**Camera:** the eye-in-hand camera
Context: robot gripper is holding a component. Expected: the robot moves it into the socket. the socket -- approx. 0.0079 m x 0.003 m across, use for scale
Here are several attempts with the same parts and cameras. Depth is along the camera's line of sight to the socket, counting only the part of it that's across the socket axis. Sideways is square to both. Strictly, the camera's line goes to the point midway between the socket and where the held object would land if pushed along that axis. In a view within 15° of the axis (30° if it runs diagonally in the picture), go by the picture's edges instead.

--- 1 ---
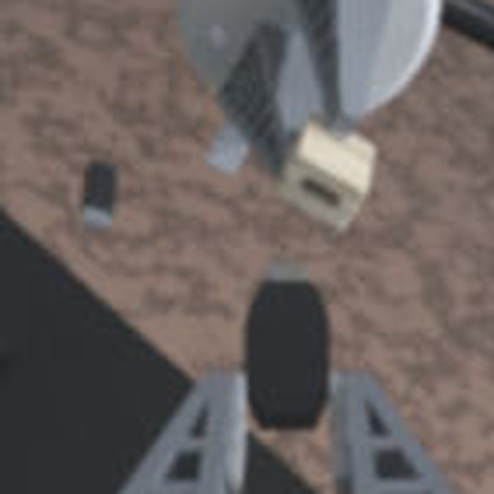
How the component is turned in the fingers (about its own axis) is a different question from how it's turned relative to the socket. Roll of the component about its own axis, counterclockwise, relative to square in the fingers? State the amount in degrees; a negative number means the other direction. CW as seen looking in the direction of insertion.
0
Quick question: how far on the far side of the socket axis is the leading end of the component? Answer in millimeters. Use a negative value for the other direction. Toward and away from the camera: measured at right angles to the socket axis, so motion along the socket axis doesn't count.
+8
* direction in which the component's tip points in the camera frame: [-0.02, -0.41, 0.91]

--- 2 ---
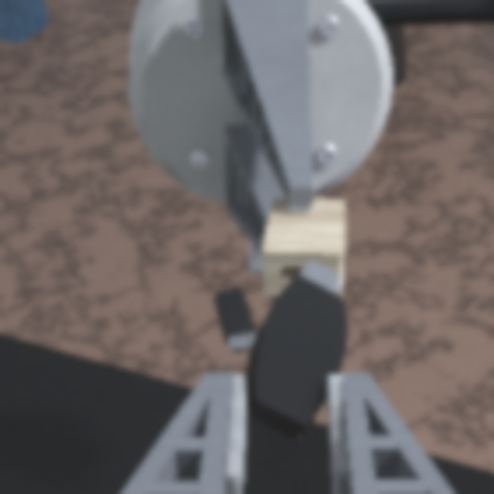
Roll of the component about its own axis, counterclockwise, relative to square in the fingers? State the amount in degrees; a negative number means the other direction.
-26
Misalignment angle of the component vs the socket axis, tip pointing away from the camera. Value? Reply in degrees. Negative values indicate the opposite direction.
0
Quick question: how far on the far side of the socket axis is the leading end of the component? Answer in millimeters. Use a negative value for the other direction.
-5
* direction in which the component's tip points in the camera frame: [0.14, -0.39, 0.91]

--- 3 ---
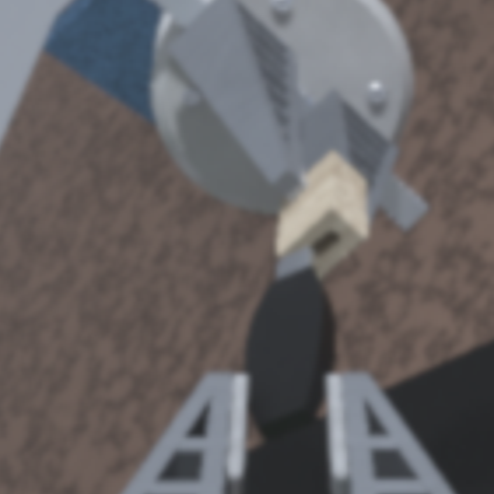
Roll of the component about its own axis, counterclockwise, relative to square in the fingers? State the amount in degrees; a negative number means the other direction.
+28
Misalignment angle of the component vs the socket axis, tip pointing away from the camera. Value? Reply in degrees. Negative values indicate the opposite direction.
0
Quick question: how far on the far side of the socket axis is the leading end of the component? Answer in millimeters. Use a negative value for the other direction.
-4
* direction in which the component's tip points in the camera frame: [0.03, -0.45, 0.89]

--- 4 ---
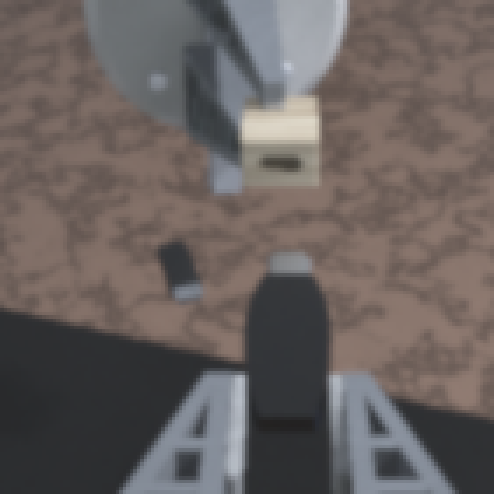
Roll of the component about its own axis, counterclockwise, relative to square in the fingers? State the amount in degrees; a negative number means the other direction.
0
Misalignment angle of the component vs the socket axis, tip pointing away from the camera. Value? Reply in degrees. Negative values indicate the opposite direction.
-2
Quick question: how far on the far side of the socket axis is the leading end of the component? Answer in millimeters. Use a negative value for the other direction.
+9
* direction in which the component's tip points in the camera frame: [-0.01, -0.45, 0.89]

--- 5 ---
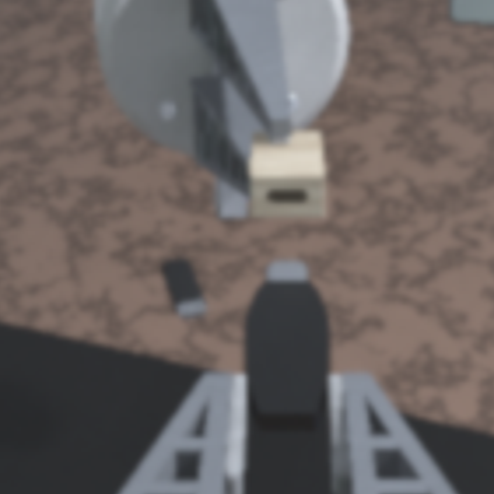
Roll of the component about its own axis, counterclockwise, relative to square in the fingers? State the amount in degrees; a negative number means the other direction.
0
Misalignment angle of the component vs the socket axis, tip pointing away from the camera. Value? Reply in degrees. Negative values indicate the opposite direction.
0
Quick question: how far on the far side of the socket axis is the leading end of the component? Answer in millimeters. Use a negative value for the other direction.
0
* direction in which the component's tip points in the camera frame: [-0.02, -0.41, 0.91]

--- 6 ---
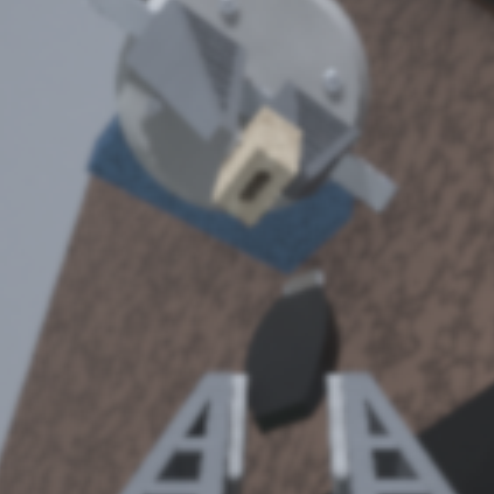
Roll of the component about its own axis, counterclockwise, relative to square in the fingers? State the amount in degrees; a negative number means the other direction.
+23
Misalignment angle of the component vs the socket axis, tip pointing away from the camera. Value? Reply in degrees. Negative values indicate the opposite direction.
+2
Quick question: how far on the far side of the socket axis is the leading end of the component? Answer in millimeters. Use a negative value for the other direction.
+7
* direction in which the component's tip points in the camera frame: [0.06, -0.35, 0.93]

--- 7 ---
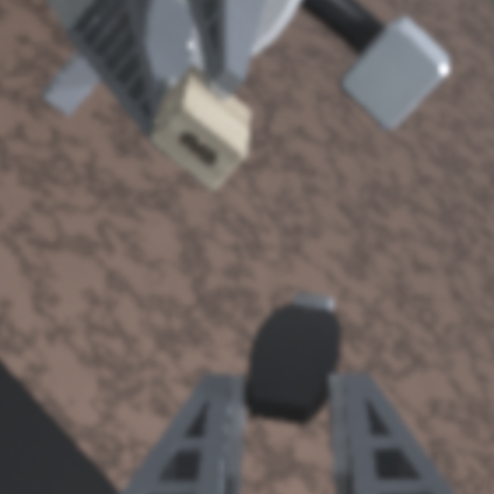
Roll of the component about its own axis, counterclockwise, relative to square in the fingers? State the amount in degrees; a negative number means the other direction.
-7
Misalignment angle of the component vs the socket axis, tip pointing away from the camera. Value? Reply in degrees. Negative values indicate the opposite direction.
+9
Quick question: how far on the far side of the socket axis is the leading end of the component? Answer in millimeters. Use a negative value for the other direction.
+21
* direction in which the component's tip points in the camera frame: [0.10, -0.26, 0.96]

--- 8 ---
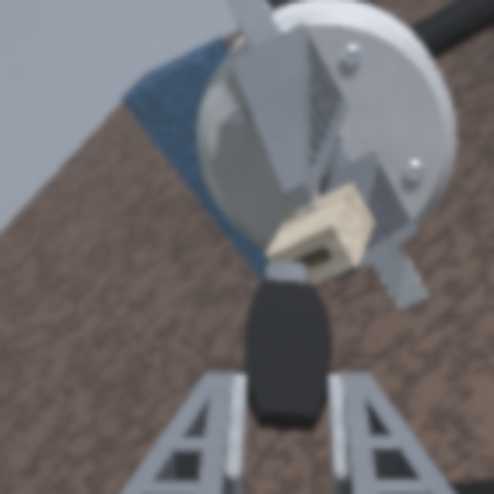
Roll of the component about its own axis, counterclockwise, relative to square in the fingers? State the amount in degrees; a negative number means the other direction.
-5
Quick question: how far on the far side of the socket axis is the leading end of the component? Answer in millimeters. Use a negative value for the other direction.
-2
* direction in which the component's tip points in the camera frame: [-0.02, -0.41, 0.91]
